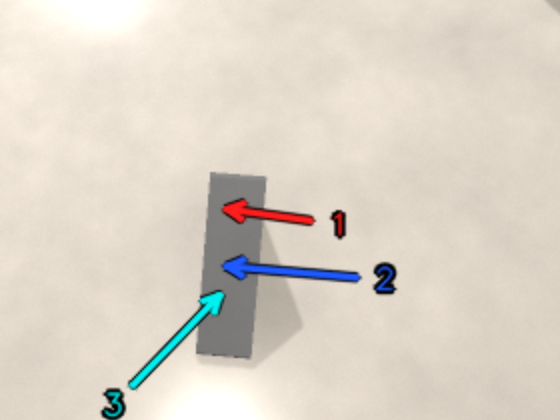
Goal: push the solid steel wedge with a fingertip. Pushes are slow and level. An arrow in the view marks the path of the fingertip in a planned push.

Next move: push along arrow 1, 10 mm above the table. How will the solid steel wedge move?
It slides, and turns counterclockwise by about 50° (seen from above).
